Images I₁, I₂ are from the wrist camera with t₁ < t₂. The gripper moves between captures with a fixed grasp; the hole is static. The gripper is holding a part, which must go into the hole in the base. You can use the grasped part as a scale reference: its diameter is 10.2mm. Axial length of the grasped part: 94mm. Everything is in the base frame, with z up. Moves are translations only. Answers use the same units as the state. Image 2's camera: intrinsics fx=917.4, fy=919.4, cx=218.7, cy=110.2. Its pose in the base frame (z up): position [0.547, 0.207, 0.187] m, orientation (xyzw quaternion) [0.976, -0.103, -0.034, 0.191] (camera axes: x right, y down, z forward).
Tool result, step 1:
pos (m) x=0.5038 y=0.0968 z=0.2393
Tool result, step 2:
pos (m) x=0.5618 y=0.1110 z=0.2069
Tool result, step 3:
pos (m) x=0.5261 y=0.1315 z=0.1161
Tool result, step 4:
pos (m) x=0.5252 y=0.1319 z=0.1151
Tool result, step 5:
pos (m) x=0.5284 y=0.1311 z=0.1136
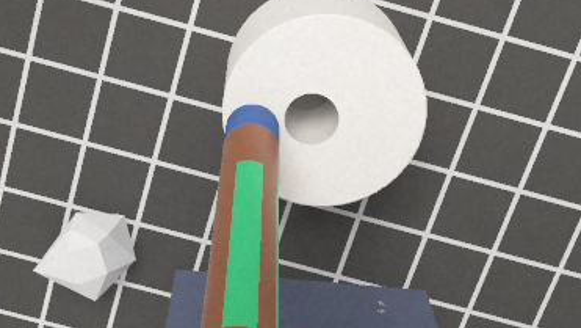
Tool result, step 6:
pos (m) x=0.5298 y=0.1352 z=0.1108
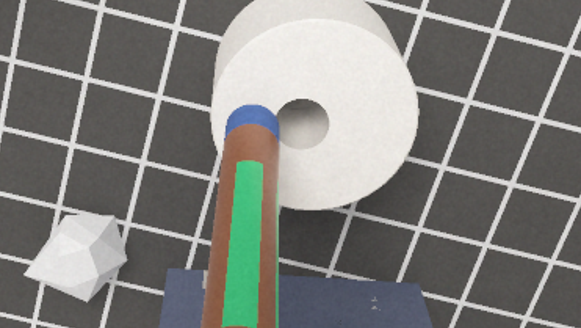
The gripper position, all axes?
x=0.5298 y=0.1352 z=0.1108
